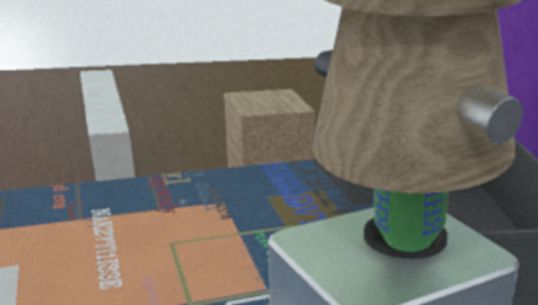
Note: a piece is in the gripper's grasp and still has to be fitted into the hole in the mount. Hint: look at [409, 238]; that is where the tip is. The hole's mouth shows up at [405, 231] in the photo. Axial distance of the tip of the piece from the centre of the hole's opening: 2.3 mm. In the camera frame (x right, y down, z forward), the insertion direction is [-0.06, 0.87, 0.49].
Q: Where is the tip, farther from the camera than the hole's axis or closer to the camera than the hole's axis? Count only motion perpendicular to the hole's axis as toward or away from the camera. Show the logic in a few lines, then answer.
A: Tip at [409, 238], hole at [405, 231]
Gap along the axis ≈ 2.3 mm
Pushed straight in, it lands at [408, 246]
Its miss has a component of 15.0 px closer to the camera
Scale that way ≈ 1.92 px/mm
Offset = 15.0 / 1.92 = 7.8 mm
So: closer

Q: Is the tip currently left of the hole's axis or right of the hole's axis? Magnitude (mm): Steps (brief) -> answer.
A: Tip at [409, 238], hole at [405, 231]
Gap along the axis ≈ 2.3 mm
Pushed straight in, it lands at [408, 246]
Its miss has a component of 4.0 px right
Scale that way ≈ 4.03 px/mm
Offset = 4.0 / 4.03 = 1.0 mm
So: right, 1.0 mm

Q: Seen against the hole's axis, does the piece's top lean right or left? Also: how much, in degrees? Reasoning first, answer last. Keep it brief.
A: Tip at [409, 238]
50 mm back along its center line: [417, 26]
If it were straight, that would be at [430, 22]
The difference has a component of 12.4 px left
At about 4.98 px/mm, that's 12.4 / 4.98 = 2.5 mm
Its top leans asin(2.5 / 50) = 3° that way, so its tip points right
So: left, 3°

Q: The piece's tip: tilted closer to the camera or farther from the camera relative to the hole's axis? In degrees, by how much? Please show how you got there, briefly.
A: If it were straight, the piece would be seen about 62° from end-on
It's seen about 57° from end-on
Its top leans 62 - 57 = 5° closer to the camera, so its tip points farther from the camera
So: farther, 5°
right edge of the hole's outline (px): [439, 234]
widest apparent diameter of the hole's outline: 68 px
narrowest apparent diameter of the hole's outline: 32 px
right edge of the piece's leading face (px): [433, 239]
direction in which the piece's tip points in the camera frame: [0.00, 0.84, 0.55]
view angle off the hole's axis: 62°
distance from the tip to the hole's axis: 7.9 mm
